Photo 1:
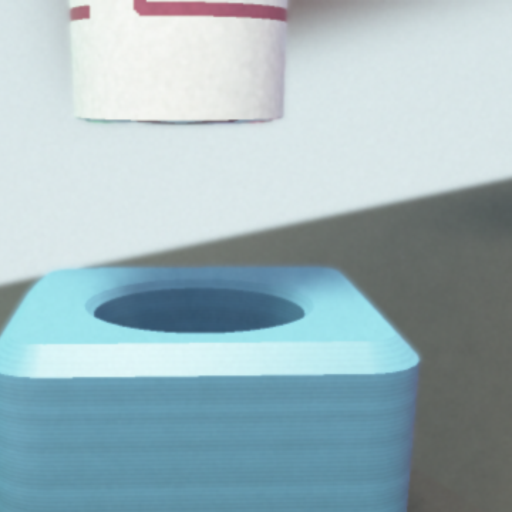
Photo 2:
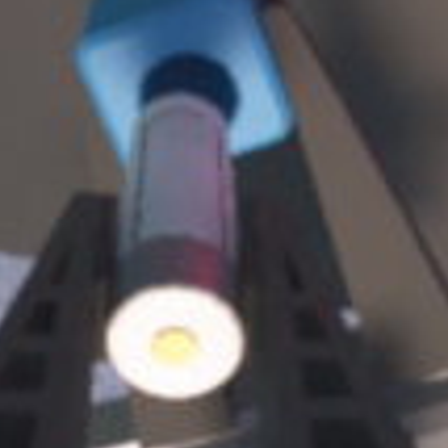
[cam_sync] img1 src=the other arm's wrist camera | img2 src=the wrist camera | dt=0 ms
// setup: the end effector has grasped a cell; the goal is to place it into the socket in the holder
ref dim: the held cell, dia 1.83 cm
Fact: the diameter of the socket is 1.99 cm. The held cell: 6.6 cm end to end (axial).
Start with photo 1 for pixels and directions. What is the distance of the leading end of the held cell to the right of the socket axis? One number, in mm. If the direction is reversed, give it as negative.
-1.8
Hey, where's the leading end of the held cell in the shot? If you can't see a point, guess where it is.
[179, 120]
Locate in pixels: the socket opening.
[199, 303]
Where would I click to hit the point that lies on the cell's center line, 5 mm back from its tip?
[178, 59]
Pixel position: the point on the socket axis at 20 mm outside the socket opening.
[199, 78]
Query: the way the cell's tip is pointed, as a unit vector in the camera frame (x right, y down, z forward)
[0.00, 0.95, 0.32]
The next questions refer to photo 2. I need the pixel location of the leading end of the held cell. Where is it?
[180, 139]
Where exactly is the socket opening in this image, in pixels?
[188, 100]
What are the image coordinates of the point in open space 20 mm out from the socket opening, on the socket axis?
[188, 143]
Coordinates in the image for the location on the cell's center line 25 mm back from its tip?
[178, 202]
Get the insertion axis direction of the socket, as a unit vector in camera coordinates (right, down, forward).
[0.01, -0.46, 0.89]
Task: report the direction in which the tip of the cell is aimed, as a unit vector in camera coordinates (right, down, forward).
[0.01, -0.46, 0.89]
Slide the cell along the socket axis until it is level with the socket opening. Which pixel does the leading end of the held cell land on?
[180, 104]
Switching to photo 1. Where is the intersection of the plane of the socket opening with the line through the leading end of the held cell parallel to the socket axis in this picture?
[180, 303]
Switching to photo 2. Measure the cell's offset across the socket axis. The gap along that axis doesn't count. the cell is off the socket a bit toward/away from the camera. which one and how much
away, 0.9 mm
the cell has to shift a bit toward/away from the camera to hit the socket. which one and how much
toward, 0.9 mm
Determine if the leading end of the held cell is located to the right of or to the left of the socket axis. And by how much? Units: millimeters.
1.6 mm left
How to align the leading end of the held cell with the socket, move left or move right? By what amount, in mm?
1.6 mm right
